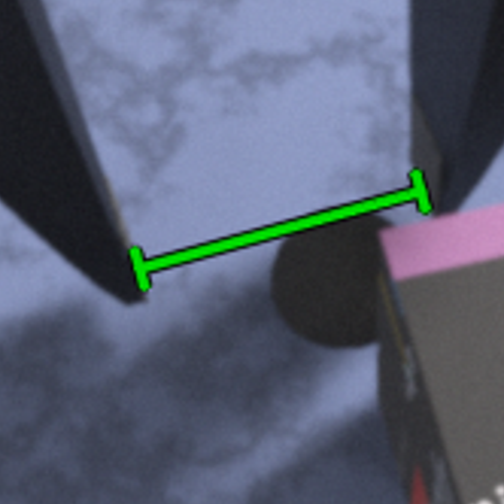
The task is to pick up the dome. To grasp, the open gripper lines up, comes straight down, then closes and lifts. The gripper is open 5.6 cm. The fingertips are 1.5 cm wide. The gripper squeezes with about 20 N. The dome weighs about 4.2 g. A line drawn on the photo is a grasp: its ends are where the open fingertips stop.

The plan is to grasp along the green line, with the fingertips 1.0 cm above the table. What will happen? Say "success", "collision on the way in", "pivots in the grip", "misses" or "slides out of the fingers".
slides out of the fingers
